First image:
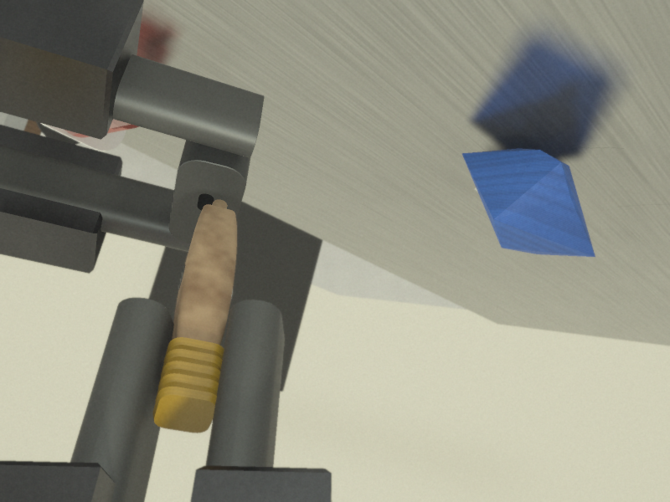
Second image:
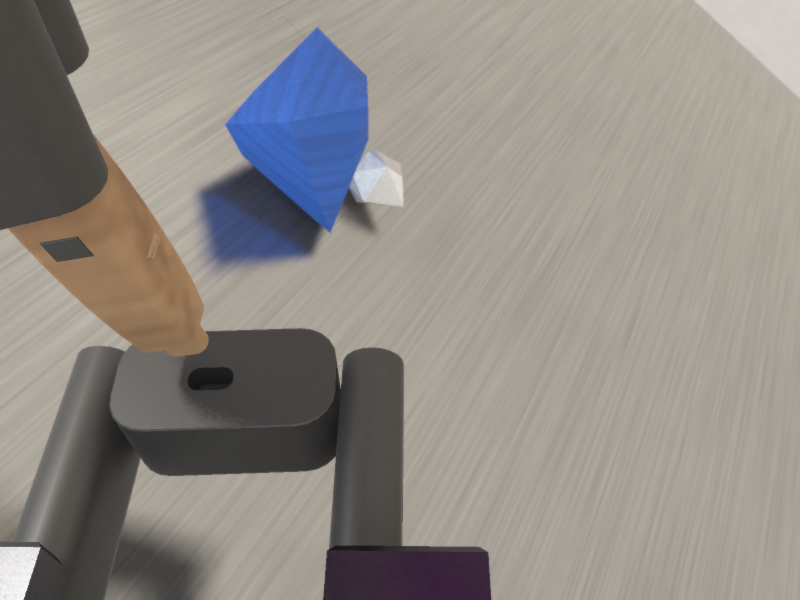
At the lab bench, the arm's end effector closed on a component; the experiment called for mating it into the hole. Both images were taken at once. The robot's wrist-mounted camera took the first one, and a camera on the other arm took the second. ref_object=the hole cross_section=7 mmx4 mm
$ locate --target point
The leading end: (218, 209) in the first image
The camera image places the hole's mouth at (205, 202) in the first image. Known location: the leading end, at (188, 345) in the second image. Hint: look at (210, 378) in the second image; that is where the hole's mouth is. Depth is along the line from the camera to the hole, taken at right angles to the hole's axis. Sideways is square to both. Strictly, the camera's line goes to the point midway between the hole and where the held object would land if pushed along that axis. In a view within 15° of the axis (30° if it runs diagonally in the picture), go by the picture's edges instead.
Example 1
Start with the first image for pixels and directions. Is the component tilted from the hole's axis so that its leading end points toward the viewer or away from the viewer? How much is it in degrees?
Away, 13°
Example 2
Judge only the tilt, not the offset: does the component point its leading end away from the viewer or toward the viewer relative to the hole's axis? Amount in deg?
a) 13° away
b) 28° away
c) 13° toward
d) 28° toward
a
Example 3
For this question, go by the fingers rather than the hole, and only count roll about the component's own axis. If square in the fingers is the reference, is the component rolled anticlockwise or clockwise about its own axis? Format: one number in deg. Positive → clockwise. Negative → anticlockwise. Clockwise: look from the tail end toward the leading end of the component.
+20
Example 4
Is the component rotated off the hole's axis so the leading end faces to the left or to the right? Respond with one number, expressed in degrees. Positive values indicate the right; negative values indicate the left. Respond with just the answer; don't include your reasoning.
-1
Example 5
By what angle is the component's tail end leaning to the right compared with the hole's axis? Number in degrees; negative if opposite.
+1
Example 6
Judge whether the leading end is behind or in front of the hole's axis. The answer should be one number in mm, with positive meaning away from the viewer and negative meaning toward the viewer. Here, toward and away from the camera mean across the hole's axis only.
-2.9
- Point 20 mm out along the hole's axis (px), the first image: (192, 261)
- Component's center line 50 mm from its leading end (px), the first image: (194, 355)
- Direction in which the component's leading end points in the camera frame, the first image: [-0.06, -0.63, 0.77]
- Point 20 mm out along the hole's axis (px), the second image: (176, 298)
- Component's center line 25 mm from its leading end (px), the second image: (96, 235)
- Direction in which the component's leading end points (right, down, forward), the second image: [0.23, 0.60, 0.77]
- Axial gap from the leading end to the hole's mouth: 4.0 mm
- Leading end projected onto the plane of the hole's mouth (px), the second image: (194, 359)
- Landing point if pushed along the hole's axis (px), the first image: (220, 198)
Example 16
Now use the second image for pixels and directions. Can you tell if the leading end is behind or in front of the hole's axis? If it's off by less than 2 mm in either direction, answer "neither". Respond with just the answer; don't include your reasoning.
Behind
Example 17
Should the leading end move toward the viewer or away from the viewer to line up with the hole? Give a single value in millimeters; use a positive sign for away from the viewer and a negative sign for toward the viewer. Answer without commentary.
-4.5
